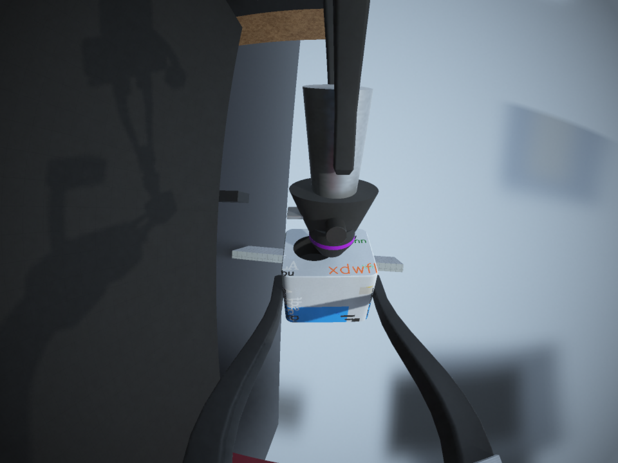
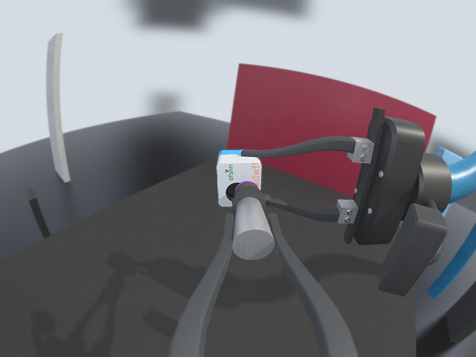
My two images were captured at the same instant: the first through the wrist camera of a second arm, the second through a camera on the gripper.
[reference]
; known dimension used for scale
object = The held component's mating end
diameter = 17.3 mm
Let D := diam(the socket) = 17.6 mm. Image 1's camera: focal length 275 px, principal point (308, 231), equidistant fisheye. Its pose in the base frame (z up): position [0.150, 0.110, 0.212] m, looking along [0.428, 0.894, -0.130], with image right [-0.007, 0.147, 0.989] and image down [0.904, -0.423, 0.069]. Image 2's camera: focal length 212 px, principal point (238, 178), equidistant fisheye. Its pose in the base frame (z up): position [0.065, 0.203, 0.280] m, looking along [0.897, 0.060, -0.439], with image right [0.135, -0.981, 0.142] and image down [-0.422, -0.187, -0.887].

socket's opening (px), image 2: (237, 192)
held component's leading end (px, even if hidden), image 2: (246, 187)
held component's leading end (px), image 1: (331, 249)
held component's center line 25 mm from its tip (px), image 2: (248, 206)
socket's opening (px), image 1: (314, 247)
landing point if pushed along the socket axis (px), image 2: (246, 185)
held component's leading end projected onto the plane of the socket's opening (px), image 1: (330, 257)

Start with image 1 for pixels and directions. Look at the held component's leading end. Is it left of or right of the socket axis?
right

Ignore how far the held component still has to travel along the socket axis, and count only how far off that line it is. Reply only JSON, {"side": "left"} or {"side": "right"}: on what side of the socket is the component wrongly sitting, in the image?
{"side": "right"}
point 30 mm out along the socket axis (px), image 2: (238, 215)
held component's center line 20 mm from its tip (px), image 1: (333, 205)
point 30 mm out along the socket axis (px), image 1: (314, 182)
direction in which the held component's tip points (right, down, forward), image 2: [-0.02, -0.43, 0.90]

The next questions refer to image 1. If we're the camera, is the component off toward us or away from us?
toward us

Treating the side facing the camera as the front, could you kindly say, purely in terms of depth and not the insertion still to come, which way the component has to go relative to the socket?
Toward the back

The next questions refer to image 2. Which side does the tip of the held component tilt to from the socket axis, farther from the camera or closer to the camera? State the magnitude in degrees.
0°
